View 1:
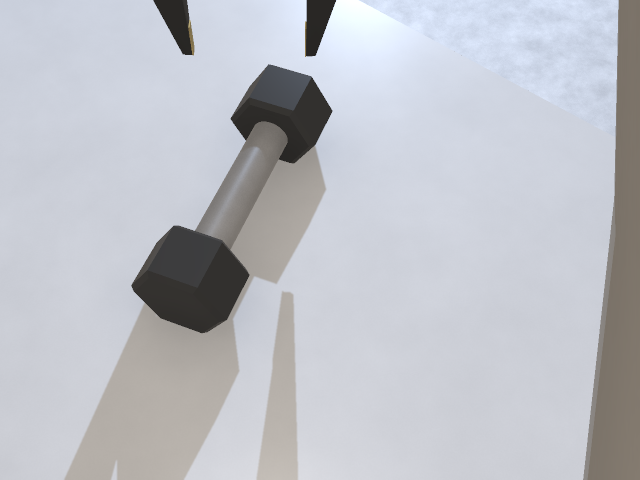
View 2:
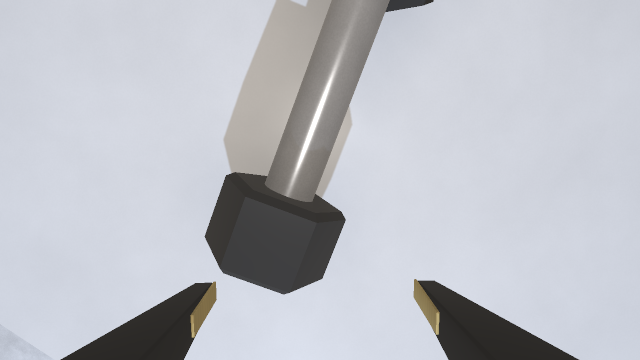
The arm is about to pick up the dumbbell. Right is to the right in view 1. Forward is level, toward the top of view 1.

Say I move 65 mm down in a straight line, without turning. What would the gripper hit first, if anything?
The dumbbell
